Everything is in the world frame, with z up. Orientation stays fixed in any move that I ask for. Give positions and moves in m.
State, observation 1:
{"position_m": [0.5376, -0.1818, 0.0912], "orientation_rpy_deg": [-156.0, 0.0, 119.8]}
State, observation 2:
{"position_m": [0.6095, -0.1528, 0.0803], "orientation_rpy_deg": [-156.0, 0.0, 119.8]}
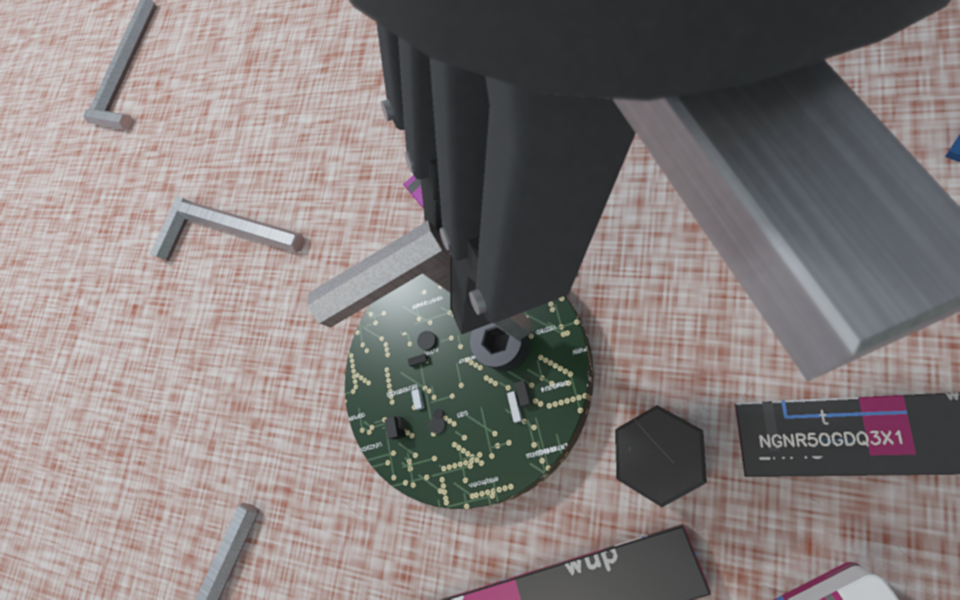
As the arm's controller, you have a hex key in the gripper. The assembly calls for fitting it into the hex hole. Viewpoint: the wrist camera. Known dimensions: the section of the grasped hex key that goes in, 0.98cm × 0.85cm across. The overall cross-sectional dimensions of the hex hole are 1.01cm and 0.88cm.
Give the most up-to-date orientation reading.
[-156.0, 0.0, 119.8]
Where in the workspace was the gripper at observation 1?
[0.5376, -0.1818, 0.0912]
